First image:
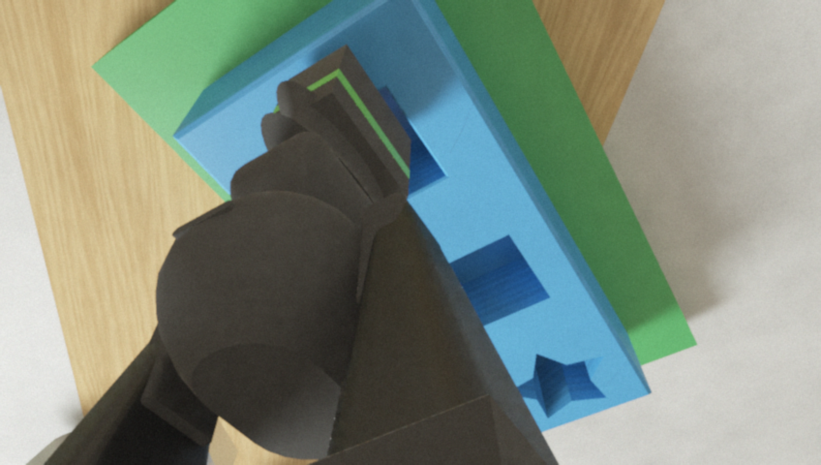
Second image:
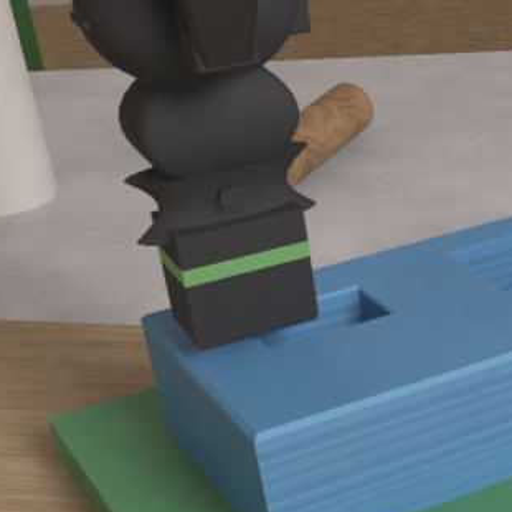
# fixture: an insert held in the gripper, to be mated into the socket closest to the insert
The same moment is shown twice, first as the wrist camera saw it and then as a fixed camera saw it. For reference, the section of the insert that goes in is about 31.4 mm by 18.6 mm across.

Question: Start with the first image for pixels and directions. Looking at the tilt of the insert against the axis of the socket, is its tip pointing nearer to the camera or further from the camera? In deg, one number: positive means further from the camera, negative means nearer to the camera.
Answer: -1
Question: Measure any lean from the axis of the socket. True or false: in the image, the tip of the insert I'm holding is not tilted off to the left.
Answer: True
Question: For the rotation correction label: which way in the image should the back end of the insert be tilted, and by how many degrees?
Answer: Right, 2°
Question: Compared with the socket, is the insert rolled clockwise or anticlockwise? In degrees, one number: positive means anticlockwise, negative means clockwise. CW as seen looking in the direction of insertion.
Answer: -1
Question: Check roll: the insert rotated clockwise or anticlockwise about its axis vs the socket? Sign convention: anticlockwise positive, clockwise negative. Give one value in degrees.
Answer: -1
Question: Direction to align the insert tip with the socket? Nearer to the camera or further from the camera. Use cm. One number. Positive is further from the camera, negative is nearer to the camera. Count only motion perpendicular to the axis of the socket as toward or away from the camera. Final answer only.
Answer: 1.42
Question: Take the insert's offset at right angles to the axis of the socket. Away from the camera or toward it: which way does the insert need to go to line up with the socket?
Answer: away
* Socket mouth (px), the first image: [387, 151]
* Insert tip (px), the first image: [352, 108]
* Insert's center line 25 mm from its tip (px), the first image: [341, 155]
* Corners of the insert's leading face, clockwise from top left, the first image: [292, 78], [347, 45], [408, 135], [356, 162]
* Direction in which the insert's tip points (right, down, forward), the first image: [0.02, -0.62, 0.79]
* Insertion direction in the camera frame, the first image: [-0.01, -0.60, 0.80]
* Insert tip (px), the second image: [247, 321]
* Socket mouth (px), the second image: [315, 316]
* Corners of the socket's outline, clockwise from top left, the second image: [239, 319], [357, 286], [391, 312], [270, 348]
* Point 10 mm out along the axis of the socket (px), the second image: [310, 280]
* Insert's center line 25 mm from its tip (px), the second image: [230, 229]
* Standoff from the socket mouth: 0.36 cm
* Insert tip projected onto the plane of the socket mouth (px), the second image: [249, 334]
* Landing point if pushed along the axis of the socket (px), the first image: [353, 102]
